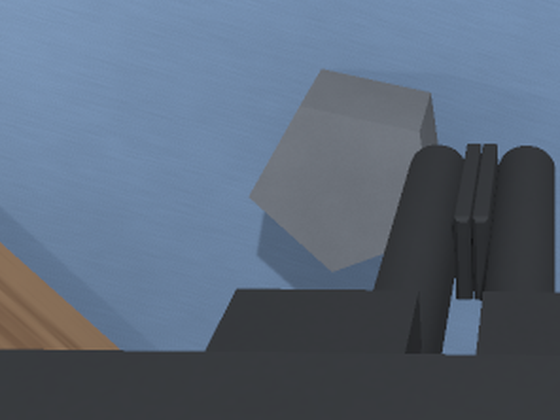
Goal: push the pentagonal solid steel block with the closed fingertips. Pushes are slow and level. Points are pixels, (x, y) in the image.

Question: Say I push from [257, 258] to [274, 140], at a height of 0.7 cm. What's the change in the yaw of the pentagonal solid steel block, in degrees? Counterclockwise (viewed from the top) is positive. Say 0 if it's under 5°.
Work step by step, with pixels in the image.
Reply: In the image, it goes mostly up.
The center of mass is at [355, 167]. Projected to the push's height, it's at [360, 155].
The push's line passes left of the center of mass.
Pushing up, left of the center of mass, turns it clockwise.
Answer: -31
